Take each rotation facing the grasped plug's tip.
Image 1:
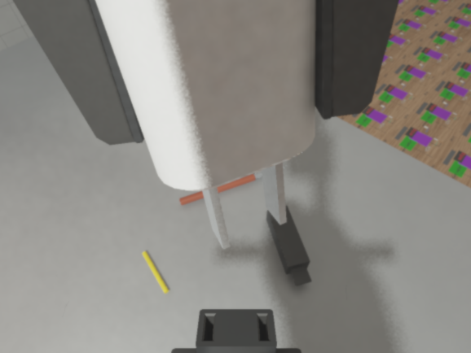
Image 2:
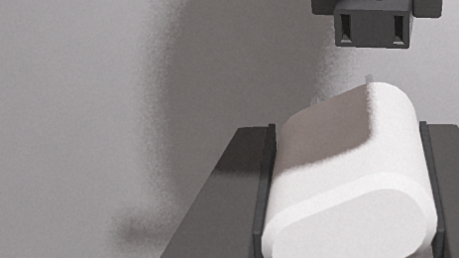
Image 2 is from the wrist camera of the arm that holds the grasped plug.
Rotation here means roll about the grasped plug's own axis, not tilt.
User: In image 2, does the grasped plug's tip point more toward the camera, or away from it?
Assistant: away
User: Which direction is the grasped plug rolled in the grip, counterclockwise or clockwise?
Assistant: clockwise
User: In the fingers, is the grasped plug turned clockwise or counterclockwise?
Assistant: clockwise
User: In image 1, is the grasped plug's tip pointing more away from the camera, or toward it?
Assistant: away
